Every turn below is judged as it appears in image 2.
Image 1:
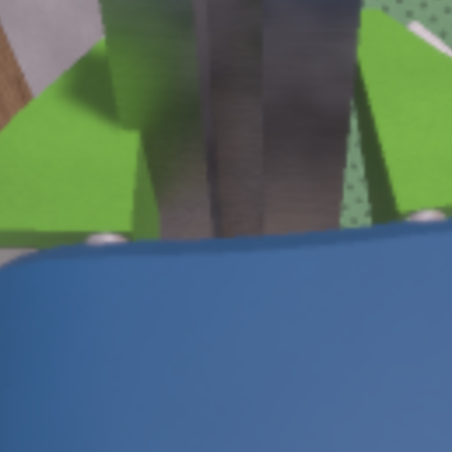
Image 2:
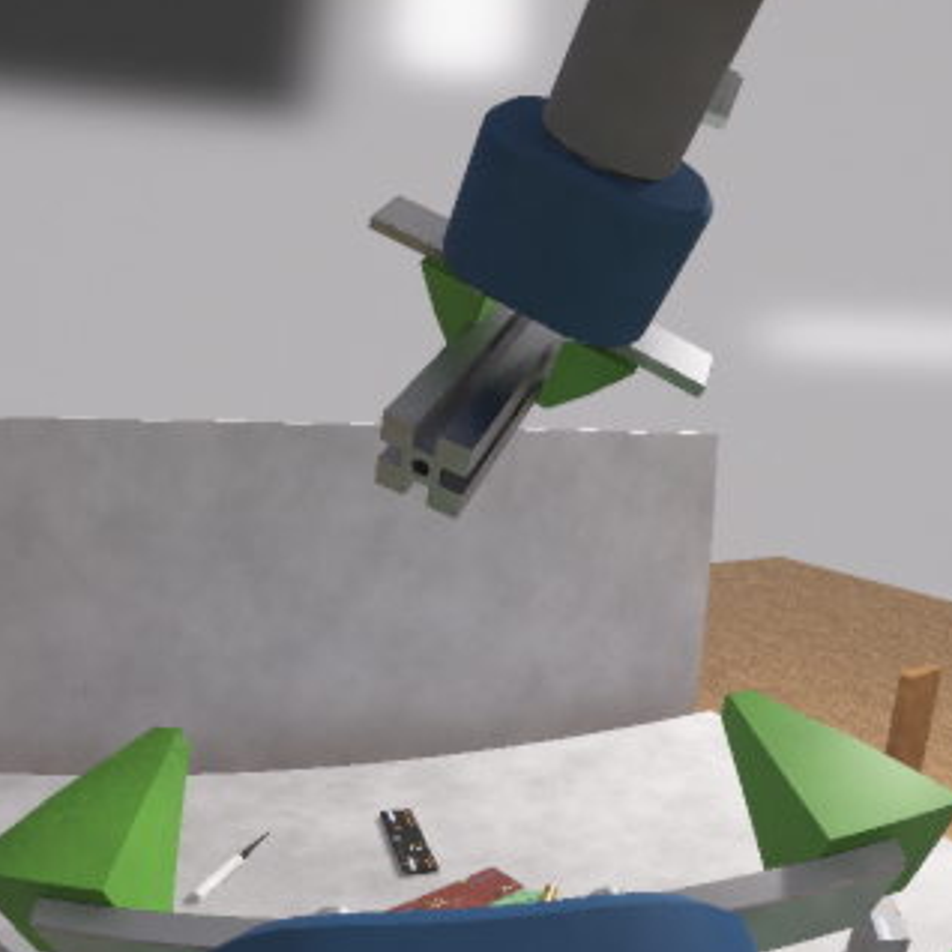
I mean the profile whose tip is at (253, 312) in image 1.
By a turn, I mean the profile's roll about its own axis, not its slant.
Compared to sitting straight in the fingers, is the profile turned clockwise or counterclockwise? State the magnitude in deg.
8.4 deg counterclockwise
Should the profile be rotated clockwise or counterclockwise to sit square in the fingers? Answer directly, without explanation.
Clockwise
